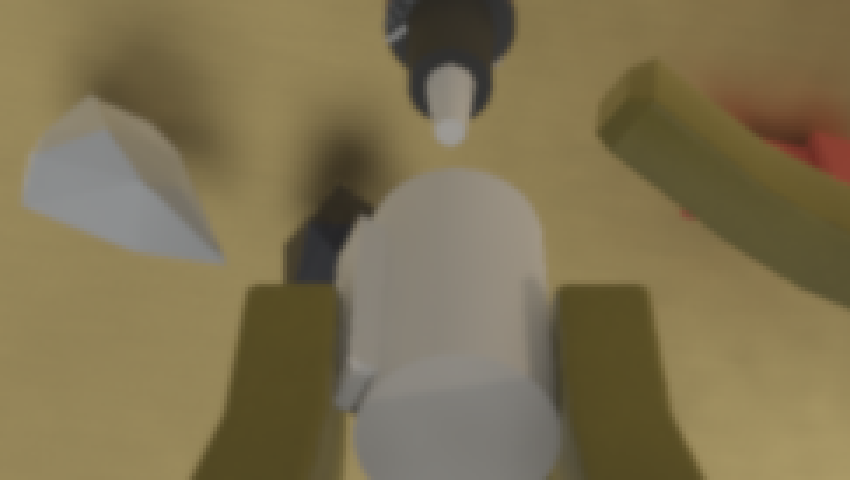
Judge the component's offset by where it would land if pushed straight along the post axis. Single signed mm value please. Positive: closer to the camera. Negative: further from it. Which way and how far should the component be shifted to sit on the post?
-4
